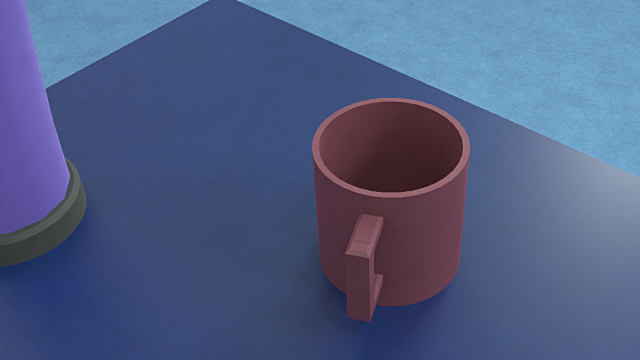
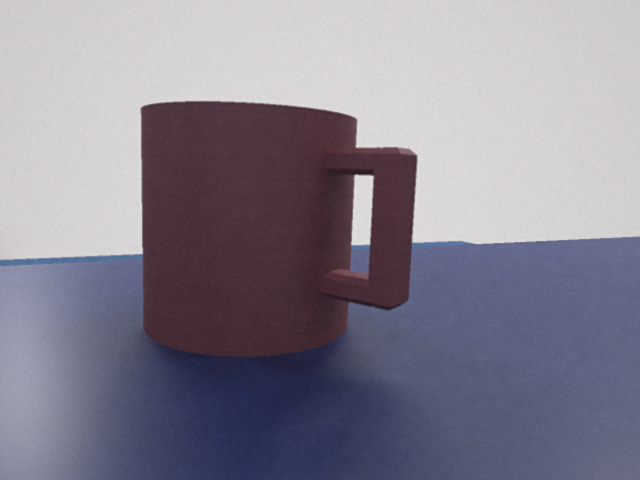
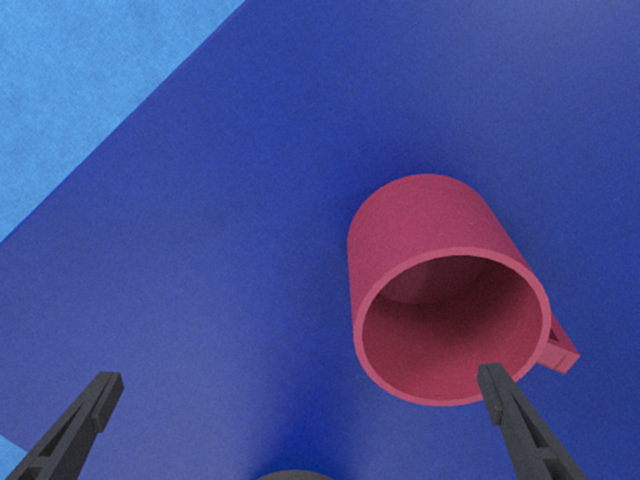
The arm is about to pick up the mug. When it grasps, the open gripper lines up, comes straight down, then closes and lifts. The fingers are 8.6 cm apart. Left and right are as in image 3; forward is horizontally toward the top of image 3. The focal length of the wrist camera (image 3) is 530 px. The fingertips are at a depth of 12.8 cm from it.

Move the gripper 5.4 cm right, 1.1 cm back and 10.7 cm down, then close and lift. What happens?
It slips out as the fingers close.

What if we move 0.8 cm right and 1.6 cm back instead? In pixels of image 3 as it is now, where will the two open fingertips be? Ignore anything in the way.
(164, 428) and (499, 421)
